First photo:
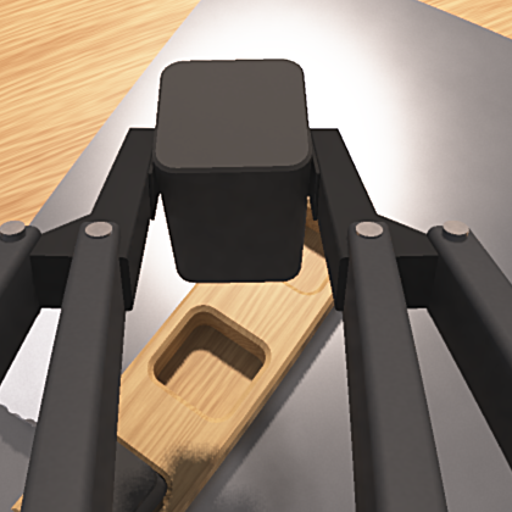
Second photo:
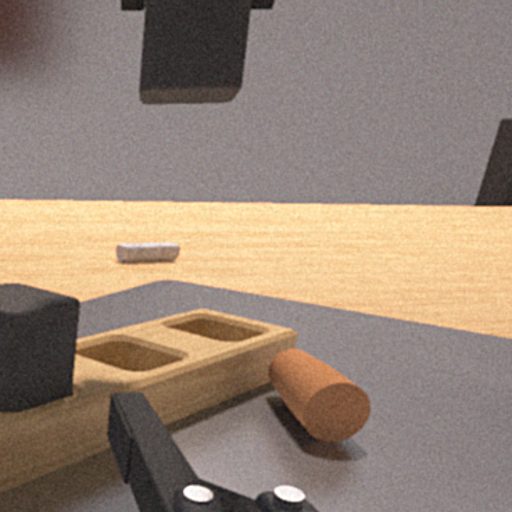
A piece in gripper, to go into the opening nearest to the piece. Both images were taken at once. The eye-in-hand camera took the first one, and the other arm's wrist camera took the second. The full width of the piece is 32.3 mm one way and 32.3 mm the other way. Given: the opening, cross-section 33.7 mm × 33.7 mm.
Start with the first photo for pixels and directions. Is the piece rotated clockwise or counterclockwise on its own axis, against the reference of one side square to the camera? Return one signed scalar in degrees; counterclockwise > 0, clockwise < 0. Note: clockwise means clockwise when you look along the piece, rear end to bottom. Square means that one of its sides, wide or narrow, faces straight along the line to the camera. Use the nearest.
-2.5

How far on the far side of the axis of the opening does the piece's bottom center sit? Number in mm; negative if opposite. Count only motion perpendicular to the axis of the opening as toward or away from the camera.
11

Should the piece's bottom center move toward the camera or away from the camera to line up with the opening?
Toward

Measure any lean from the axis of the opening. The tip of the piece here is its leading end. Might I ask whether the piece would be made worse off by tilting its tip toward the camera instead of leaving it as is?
Yes

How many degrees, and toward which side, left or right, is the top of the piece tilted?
2.2 degrees, left

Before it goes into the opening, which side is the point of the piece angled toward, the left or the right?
It's angled toward the right.

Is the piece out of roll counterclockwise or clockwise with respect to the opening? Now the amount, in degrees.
35.4° counterclockwise

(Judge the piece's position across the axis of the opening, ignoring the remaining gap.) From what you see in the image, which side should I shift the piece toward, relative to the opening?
The left

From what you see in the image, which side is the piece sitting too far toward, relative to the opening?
The right
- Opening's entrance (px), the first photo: (209, 362)
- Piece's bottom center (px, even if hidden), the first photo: (238, 230)
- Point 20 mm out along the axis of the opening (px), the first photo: (207, 347)
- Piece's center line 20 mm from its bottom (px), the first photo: (236, 186)
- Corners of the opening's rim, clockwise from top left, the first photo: (199, 304), (272, 352), (219, 423), (146, 371)
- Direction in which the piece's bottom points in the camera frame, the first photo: [0.03, 0.63, 0.78]
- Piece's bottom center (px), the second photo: (187, 96)
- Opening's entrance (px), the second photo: (127, 351)
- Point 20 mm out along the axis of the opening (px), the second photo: (133, 299)
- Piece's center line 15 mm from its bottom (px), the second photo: (192, 47)
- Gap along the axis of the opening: 88 mm
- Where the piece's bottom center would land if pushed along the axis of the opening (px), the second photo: (153, 345)
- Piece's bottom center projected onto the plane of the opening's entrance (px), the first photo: (235, 332)

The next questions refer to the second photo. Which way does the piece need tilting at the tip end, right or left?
Left

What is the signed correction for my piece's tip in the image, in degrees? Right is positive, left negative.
-2.5°

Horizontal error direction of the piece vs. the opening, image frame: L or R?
R

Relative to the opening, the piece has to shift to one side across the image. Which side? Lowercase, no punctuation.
left
